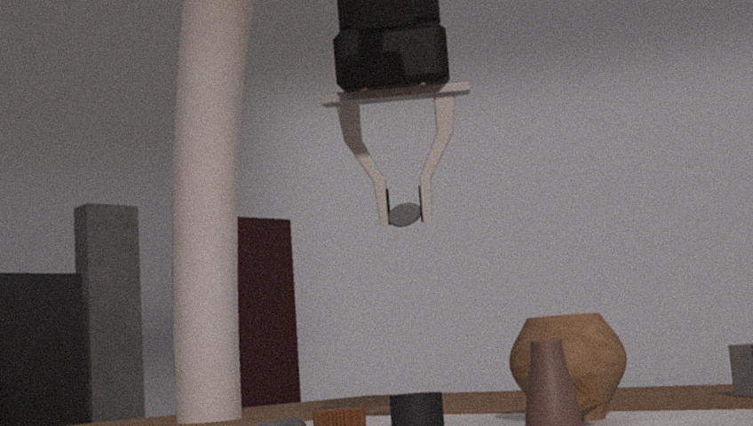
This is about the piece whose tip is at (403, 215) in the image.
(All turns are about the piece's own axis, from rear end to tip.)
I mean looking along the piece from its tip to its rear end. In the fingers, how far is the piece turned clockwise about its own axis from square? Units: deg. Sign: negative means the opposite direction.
-14
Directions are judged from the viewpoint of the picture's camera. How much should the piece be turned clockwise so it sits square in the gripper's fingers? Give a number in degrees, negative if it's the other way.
14
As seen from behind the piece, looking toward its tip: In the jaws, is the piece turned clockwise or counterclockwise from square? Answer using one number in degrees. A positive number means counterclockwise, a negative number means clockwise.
-14
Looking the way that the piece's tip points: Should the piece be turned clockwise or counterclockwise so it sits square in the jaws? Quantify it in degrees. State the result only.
14 degrees counterclockwise
